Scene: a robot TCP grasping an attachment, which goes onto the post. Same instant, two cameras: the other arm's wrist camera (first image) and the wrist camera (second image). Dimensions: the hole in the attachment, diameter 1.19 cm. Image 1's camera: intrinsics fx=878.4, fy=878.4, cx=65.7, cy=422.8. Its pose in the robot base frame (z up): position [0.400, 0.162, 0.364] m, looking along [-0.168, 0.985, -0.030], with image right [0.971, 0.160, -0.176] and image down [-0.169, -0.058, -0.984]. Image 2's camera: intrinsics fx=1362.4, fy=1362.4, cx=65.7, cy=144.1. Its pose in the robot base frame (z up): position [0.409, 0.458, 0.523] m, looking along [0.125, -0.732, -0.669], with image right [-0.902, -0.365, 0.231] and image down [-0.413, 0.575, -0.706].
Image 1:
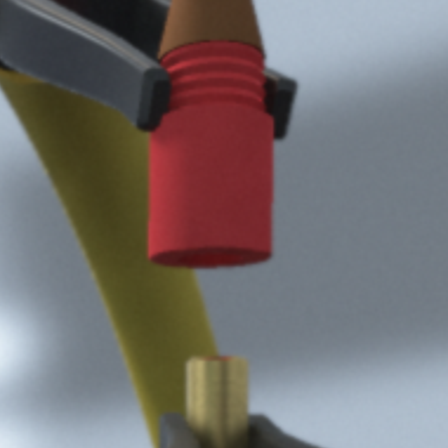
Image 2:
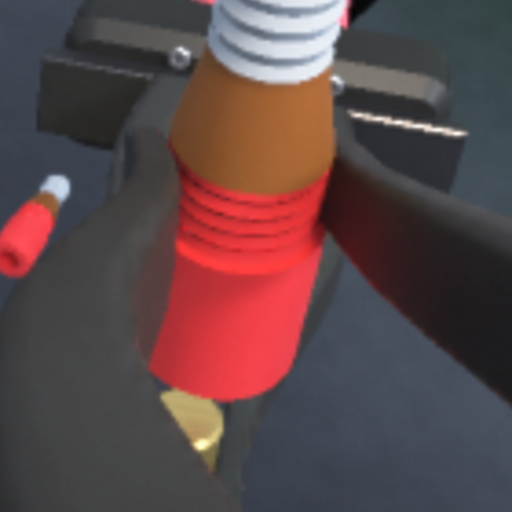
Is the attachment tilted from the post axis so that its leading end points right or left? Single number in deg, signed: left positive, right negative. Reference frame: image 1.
0
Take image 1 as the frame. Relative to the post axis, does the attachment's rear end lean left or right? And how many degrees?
0°
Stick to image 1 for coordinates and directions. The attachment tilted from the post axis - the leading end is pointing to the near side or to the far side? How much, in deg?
0°
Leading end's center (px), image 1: [210, 259]
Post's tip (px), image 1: [218, 357]
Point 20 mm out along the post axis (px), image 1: [218, 249]
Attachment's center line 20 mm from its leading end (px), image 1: [210, 150]
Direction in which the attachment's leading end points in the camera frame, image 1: [0.00, 1.00, 0.02]
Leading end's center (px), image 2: [213, 335]
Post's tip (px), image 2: [185, 415]
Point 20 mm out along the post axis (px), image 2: [203, 325]
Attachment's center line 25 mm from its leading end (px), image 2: [238, 204]
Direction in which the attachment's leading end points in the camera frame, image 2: [-0.06, 0.74, 0.67]
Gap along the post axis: 18.2 mm
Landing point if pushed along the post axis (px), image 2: [196, 416]
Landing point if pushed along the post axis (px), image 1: [210, 357]
